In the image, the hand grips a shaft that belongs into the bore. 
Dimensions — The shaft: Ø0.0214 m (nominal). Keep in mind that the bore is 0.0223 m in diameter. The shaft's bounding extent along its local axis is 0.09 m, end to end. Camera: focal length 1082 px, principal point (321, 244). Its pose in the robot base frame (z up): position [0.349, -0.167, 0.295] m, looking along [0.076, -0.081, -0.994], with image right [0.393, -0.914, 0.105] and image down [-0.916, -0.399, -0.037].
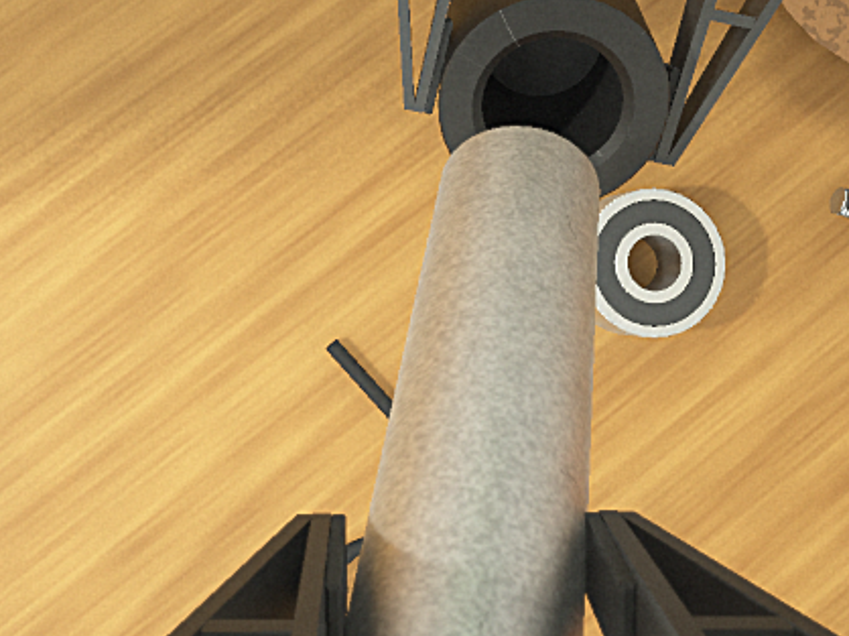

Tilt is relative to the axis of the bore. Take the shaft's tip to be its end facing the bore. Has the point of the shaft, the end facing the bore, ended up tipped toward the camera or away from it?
Toward the camera
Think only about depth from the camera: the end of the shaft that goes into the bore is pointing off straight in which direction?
Toward the camera
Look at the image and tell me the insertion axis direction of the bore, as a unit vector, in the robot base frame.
[0.55, 0.00, -0.84]
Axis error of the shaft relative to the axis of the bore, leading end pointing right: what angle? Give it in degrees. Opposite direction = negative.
7.4
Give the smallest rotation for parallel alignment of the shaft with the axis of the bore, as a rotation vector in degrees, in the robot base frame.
[0, 14, 0]
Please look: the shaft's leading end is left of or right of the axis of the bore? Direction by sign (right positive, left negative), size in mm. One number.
-6.2
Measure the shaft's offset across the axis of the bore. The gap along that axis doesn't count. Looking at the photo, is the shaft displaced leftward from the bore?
Yes
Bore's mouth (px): (552, 108)
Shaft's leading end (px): (518, 191)
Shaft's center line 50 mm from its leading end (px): (480, 491)
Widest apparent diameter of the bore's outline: 143 px
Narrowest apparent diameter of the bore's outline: 130 px
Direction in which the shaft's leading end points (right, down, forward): [0.21, -0.65, 0.73]
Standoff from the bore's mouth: 30.0 mm
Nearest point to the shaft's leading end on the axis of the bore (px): (565, 188)
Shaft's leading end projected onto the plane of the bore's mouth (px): (512, 111)
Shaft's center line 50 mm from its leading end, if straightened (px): (534, 416)
